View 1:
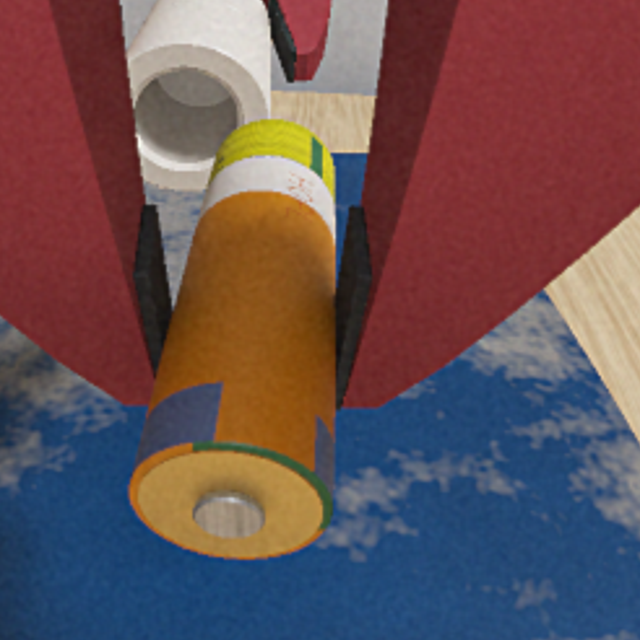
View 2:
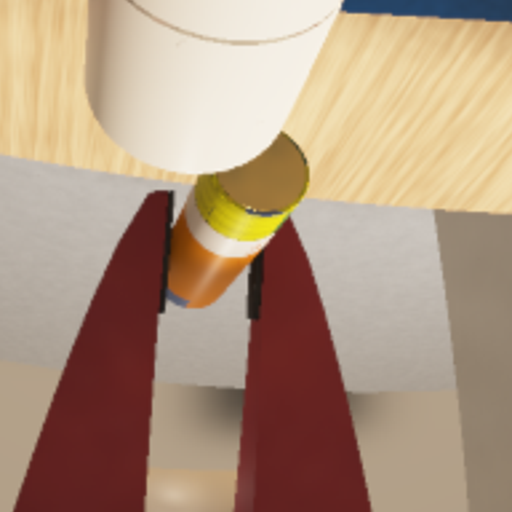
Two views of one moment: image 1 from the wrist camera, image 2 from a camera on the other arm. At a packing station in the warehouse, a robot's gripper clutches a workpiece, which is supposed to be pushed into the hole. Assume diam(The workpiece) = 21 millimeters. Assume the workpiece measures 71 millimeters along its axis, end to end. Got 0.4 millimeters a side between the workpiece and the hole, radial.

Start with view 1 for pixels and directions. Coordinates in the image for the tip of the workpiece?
(273, 171)

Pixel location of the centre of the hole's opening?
(184, 120)

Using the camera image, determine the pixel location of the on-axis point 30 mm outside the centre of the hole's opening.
(166, 191)

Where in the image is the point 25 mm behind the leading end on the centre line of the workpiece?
(263, 252)

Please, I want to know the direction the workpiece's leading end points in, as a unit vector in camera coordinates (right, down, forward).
[0.10, -0.74, 0.66]

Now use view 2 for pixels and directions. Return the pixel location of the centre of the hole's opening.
(188, 80)

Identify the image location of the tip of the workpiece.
(260, 167)

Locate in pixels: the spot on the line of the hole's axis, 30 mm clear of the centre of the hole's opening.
(167, 161)

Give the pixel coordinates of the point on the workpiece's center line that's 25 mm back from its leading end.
(230, 214)

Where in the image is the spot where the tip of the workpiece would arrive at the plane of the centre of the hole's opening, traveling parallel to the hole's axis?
(293, 100)

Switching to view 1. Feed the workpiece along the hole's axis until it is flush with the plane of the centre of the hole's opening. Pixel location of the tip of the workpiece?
(274, 114)

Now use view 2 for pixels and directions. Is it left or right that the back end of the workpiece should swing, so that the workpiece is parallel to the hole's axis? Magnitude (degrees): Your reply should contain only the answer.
3° right

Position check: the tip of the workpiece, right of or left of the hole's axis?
right

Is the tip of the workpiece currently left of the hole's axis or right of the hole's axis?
right
